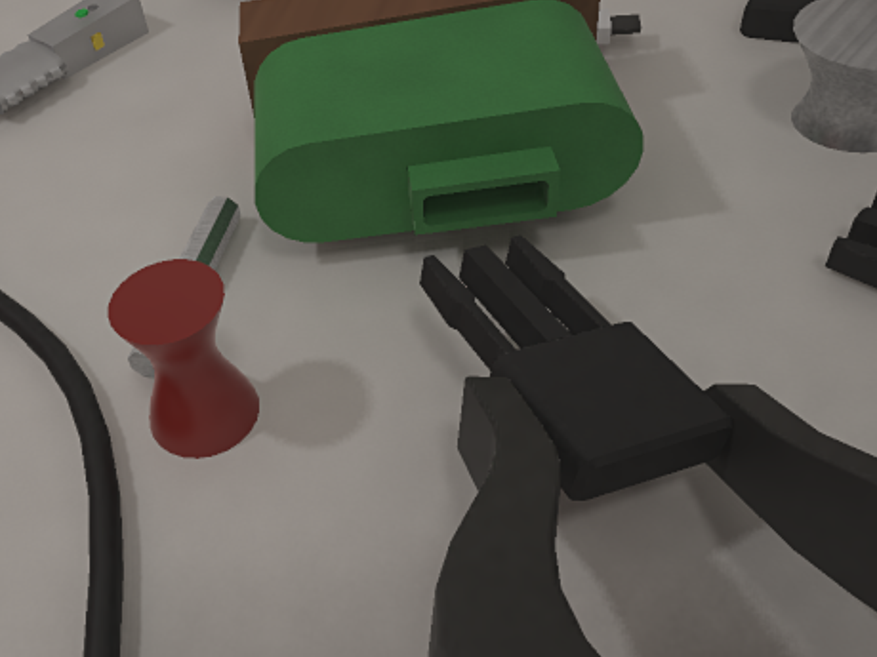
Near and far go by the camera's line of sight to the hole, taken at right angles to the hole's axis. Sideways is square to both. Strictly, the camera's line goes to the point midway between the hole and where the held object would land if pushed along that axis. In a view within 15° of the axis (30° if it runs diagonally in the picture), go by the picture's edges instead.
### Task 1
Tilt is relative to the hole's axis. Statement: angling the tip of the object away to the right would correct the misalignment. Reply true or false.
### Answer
true

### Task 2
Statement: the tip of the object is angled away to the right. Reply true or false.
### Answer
false

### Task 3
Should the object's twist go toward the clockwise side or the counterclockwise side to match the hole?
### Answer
counterclockwise

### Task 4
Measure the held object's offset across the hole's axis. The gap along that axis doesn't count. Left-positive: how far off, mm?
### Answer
5 mm
